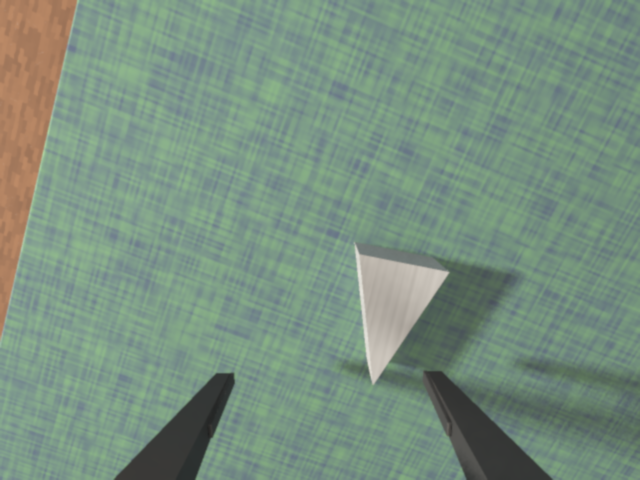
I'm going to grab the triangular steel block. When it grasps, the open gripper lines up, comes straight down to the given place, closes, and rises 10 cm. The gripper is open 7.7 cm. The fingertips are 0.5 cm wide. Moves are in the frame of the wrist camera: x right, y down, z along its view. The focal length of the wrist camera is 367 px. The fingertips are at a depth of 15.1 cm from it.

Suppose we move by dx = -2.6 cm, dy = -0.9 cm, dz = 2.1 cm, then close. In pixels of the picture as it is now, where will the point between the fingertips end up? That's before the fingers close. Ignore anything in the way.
(272, 341)

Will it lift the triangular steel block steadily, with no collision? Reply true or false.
false
